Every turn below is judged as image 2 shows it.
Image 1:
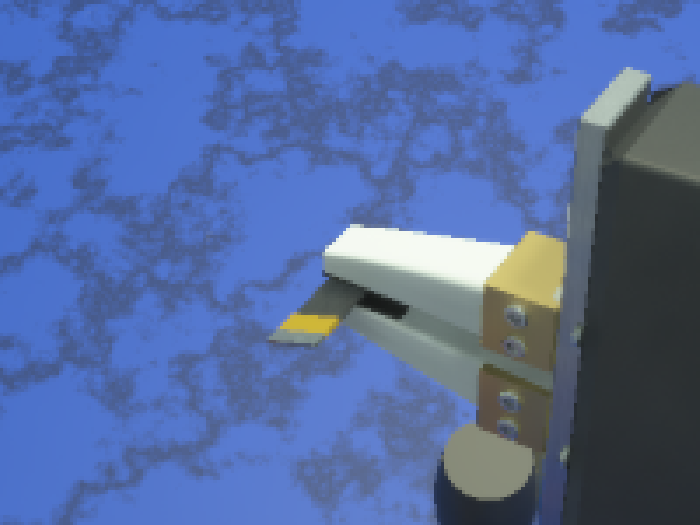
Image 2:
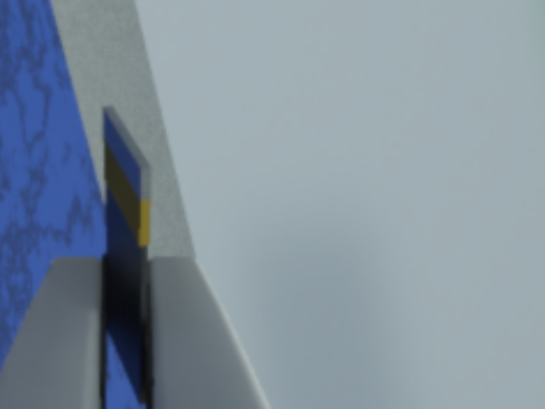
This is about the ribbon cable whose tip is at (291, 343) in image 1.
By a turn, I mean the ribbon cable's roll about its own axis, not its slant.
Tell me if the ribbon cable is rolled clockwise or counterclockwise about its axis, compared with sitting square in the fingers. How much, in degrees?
Counterclockwise, 18°

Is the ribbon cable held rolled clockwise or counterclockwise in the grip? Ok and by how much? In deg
Counterclockwise, 18°

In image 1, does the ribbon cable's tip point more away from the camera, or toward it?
Toward
